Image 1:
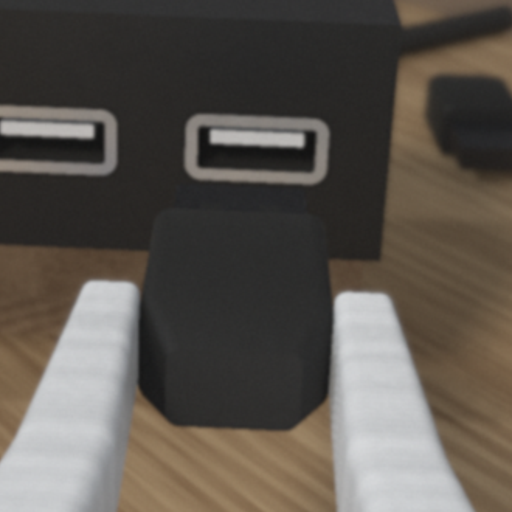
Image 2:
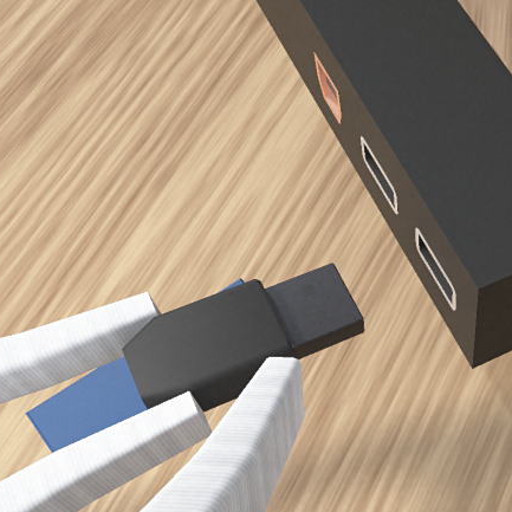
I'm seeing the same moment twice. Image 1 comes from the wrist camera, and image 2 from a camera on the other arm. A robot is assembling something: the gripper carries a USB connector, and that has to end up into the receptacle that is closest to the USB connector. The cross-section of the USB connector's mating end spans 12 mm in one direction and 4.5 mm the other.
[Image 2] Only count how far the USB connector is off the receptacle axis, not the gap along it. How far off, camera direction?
0.7 mm too far from the camera.
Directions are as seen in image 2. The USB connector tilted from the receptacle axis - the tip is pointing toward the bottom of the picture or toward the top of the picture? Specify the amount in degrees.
down, 1 degree
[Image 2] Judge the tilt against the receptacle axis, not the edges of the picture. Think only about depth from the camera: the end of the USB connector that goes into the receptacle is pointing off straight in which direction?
Away from the camera
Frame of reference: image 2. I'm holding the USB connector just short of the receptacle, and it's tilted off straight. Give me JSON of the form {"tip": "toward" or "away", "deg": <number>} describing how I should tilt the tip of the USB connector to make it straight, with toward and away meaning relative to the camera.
{"tip": "toward", "deg": 2}
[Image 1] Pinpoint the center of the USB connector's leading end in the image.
(240, 207)
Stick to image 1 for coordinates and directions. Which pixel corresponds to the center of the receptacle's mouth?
(256, 149)
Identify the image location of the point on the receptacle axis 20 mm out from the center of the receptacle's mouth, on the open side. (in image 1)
(255, 231)
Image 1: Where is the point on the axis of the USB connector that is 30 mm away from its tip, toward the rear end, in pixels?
(234, 359)
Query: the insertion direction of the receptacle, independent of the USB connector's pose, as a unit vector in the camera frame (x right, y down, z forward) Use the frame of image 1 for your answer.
[0.03, -0.43, 0.90]
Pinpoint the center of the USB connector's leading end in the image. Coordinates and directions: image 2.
(349, 297)
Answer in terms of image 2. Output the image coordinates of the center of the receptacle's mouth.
(435, 269)
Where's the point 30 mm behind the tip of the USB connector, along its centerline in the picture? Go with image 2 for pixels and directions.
(166, 369)
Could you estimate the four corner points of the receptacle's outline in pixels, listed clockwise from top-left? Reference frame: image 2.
(418, 232), (452, 289), (452, 305), (419, 249)
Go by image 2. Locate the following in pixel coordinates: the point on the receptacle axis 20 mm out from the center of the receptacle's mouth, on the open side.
(323, 316)
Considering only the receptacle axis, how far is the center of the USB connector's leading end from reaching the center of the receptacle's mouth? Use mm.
14.9 mm
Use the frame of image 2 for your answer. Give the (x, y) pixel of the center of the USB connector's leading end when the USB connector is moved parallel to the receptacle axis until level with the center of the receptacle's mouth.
(431, 262)
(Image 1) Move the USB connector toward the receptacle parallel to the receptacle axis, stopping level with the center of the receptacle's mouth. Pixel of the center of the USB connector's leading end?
(242, 148)
